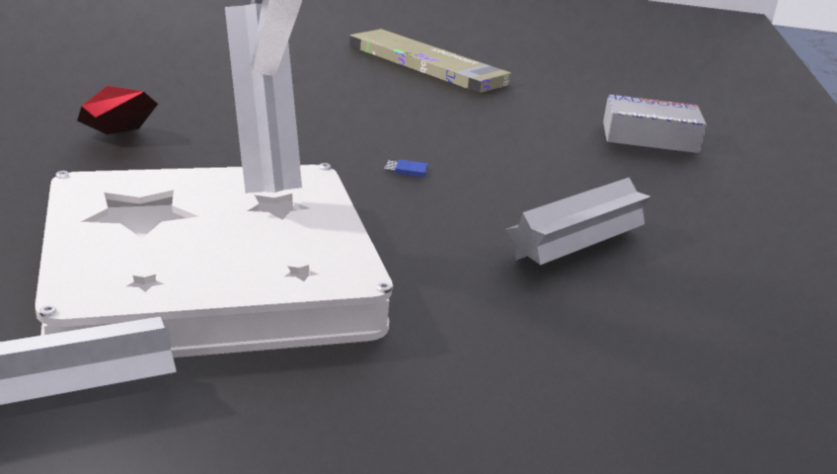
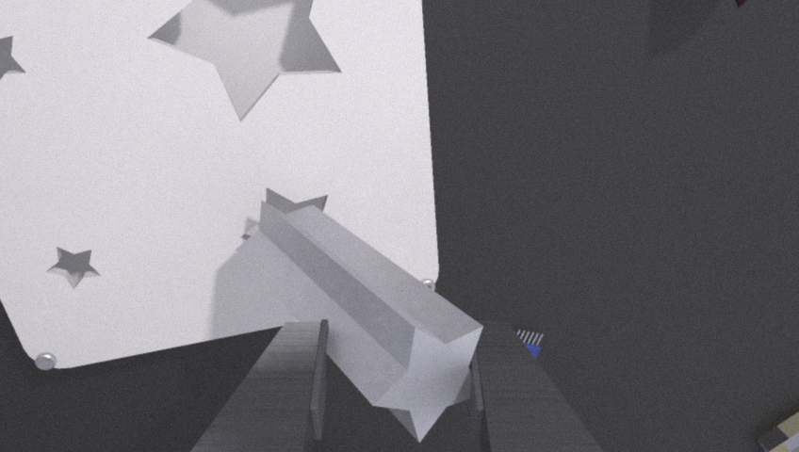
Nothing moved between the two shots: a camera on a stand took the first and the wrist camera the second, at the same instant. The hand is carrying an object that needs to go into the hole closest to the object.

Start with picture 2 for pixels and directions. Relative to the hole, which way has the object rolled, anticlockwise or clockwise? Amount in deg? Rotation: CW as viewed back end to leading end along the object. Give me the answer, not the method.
5° clockwise
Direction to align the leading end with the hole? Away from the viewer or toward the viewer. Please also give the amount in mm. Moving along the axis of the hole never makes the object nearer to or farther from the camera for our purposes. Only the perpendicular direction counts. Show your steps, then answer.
Picture 2: leading end at (280,238), hole at (291,228)
Picture 1: leading end at (273,189), hole at (277,205)
Let g be the gap along the axis, d the offset away from picture 2's camera, and s the offset to the right in picture 2
s ≈ -4.0 mm
In picture 2 it looks 2.8 mm out along the axis: 0.46 g + 0.89 d + 0.02 s = 2.8
In picture 1 it looks 8.2 mm out along the axis: 0.9 g + 0.05 d + 0.43 s = 8.2
Solving: g = 11.2 mm, d = -2.5 mm
Final answer: 2.5 mm away
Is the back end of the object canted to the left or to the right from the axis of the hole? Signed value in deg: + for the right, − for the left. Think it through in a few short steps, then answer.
Leading end at (280,238)
50 mm back along its center line: (345,297)
If it were straight, that would be at (290,325)
The difference has a component of 58.4 px to the right
At about 3.7 px/mm, that's 58.4 / 3.7 = 15.8 mm
Its back end leans asin(15.8 / 50) = 18° that way, so its leading end points to the left
Final answer: +18
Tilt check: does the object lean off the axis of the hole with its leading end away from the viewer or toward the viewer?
Away
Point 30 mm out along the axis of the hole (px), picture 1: (278,153)
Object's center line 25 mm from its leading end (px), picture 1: (268,142)
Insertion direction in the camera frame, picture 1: [-0.09, 0.89, 0.45]
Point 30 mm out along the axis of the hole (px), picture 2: (297,272)
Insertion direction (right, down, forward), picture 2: [-0.21, -0.46, 0.86]
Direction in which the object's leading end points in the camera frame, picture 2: [-0.50, -0.31, 0.80]
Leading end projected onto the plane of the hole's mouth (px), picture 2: (279,223)
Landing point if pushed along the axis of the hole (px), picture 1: (273,208)
